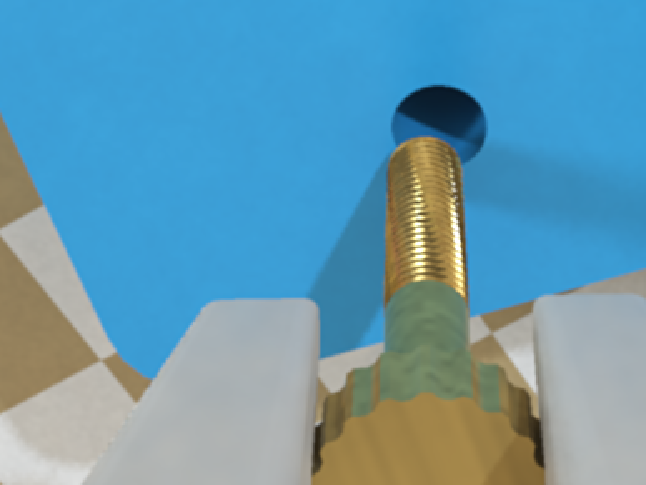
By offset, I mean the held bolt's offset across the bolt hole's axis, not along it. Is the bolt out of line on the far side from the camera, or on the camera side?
On the far side from the camera, 2.4 mm.
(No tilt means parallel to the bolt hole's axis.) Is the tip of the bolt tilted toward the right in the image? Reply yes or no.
no
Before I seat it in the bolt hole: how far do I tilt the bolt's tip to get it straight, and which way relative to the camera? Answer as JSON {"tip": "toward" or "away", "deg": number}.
{"tip": "toward", "deg": 3.0}
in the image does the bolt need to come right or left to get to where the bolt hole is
right
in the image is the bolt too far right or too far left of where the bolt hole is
too far left
